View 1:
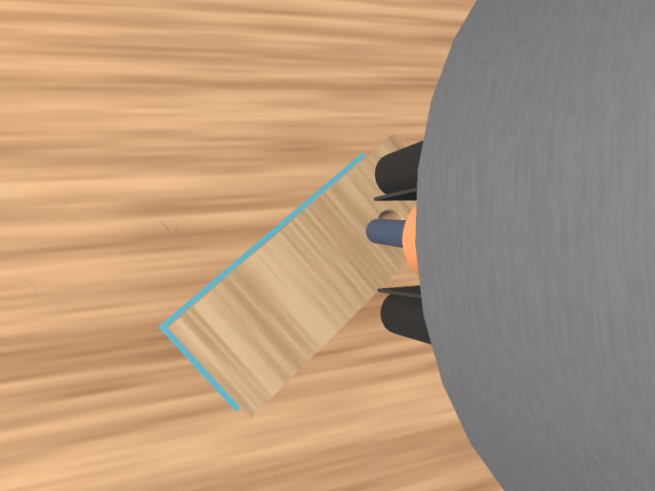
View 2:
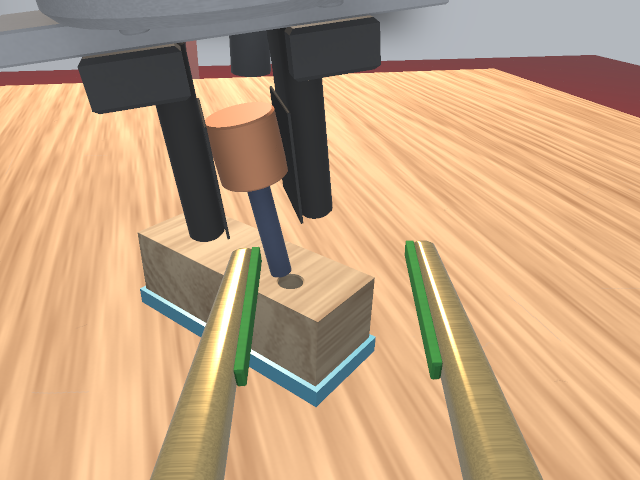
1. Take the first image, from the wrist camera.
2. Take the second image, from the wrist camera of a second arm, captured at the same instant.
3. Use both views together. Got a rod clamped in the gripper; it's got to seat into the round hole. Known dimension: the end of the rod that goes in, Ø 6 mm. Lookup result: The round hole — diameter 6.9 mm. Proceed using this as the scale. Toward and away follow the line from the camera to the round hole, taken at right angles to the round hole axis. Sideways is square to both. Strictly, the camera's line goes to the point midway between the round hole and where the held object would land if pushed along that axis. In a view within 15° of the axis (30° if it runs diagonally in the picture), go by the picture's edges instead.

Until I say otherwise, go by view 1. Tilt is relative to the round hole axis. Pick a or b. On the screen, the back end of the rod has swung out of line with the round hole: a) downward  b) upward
a
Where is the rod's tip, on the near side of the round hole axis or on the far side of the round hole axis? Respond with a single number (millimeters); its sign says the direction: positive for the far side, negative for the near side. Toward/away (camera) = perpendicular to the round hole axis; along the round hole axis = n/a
-4.7
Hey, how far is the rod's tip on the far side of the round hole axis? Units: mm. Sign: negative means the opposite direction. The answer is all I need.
-4.7
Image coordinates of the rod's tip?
[377, 231]
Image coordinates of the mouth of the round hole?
[391, 223]
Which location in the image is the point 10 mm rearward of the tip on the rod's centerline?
[395, 233]
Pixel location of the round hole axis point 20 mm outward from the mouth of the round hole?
[432, 206]
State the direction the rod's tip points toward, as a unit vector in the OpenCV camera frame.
[-0.32, -0.08, 0.95]
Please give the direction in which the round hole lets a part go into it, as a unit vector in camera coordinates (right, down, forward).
[-0.31, 0.13, 0.94]
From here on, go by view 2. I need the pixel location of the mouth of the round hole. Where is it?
[290, 281]
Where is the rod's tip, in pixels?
[281, 271]
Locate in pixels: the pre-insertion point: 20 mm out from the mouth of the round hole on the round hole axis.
[290, 215]
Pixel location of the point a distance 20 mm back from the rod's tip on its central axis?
[264, 209]
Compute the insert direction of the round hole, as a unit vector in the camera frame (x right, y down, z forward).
[-0.03, 0.88, 0.48]
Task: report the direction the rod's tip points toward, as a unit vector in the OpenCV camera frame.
[0.18, 0.84, 0.52]
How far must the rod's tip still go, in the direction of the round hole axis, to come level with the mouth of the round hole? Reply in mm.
0.8 mm
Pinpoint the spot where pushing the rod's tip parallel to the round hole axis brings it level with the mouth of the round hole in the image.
[281, 273]
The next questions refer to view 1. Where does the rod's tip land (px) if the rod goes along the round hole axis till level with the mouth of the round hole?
[376, 231]
